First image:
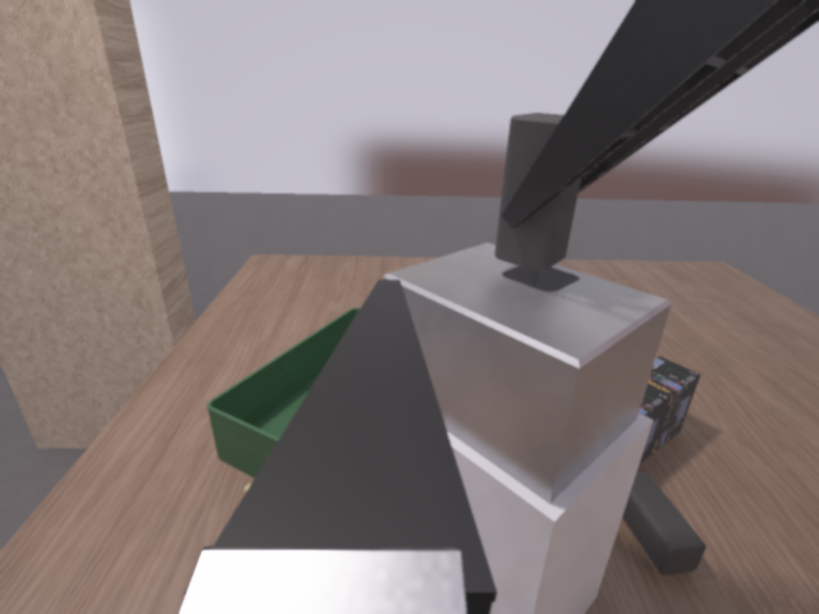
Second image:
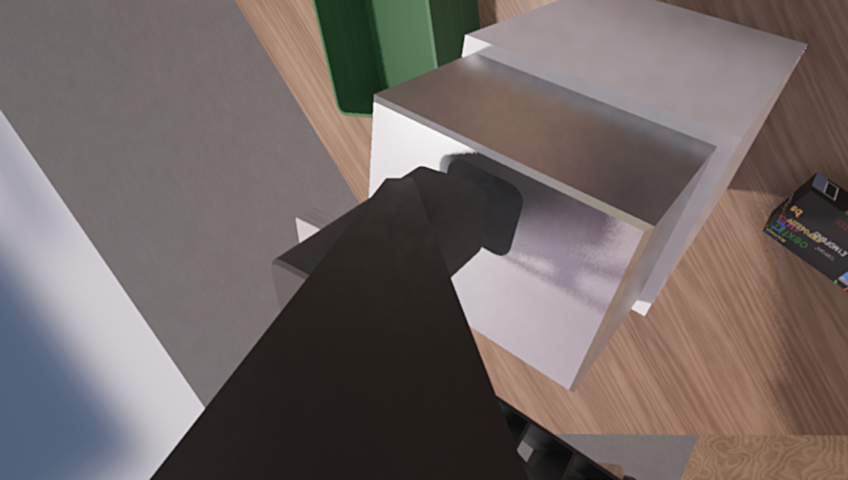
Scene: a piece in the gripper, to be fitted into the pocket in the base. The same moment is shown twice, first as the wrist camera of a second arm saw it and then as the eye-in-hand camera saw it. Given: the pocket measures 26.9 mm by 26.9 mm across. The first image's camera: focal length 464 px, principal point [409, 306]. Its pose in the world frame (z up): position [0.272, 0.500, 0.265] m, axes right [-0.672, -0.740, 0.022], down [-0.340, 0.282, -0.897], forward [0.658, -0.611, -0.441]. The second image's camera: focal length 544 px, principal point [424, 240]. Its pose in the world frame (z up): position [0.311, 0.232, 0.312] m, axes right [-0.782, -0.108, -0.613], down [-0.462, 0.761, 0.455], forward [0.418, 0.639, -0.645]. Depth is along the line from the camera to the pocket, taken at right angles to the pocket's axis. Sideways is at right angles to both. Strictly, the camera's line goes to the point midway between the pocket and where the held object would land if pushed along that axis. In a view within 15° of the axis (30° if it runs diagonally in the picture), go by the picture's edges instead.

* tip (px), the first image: [529, 257]
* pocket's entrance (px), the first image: [540, 276]
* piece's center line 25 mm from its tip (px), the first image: [538, 201]
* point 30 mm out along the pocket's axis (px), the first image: [551, 208]
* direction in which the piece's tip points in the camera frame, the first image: [-0.02, 0.88, 0.47]
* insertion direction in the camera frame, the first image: [-0.02, 0.90, 0.44]
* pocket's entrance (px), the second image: [479, 208]
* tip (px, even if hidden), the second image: [449, 208]
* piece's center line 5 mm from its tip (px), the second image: [439, 216]
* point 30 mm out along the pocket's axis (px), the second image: [418, 254]
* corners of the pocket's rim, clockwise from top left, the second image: [450, 153], [526, 191], [507, 261], [438, 223]
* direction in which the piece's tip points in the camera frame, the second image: [0.60, -0.48, 0.64]
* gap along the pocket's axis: 7 mm
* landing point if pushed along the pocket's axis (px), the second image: [461, 199]
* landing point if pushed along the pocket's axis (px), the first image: [527, 271]
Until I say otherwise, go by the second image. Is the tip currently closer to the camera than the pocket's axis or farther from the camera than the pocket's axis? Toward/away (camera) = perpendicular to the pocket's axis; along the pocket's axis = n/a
farther
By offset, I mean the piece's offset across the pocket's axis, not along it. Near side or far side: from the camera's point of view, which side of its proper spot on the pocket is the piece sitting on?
Far side
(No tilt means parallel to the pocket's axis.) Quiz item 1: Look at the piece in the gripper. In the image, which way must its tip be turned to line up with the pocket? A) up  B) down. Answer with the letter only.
B
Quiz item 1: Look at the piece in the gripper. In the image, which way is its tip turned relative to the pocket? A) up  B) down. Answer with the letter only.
A
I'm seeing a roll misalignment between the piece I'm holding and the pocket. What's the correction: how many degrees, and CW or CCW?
8° CW
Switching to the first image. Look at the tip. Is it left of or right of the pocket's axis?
left
